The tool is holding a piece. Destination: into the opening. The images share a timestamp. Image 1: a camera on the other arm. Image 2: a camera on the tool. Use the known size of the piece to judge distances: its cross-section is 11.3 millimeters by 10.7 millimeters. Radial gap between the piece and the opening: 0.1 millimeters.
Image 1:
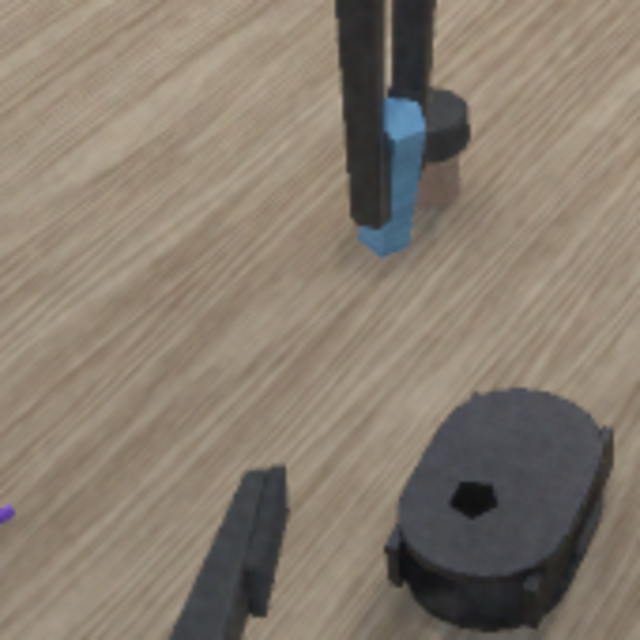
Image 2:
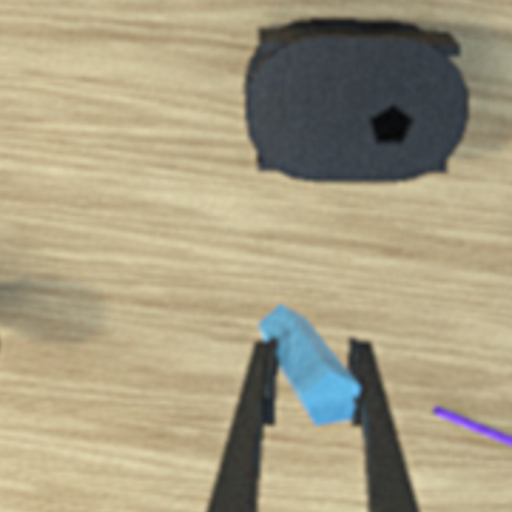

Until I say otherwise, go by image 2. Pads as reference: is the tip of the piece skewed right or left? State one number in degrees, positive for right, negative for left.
-15

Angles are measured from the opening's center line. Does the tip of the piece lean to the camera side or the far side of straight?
It leans to the far side, by 12°.

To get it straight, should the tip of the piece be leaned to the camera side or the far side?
Lean it 12° to the camera side.

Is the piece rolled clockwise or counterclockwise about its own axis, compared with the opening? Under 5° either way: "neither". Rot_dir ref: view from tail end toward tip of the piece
neither

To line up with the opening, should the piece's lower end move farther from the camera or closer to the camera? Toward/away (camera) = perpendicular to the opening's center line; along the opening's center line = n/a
Closer

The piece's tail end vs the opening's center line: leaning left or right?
Right

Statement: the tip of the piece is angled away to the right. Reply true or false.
false
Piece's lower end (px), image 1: (384, 236)
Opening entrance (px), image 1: (474, 499)
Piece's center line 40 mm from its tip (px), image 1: (398, 120)
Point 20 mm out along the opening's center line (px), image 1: (469, 438)
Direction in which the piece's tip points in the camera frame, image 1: [-0.14, 0.50, 0.85]
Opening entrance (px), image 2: (391, 126)
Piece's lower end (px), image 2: (282, 328)
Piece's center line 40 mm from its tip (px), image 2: (330, 398)
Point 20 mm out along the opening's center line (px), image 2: (404, 157)
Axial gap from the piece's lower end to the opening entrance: 44.2 mm
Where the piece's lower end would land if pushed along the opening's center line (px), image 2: (274, 234)
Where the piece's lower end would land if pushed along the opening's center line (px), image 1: (400, 378)

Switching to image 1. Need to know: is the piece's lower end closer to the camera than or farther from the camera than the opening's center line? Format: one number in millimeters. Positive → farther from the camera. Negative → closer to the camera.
41.0

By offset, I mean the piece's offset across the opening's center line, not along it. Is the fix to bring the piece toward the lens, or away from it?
Toward the lens, 41.0 mm.

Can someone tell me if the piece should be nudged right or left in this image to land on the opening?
It should be nudged right.

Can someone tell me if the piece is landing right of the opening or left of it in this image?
It's landing left of it.
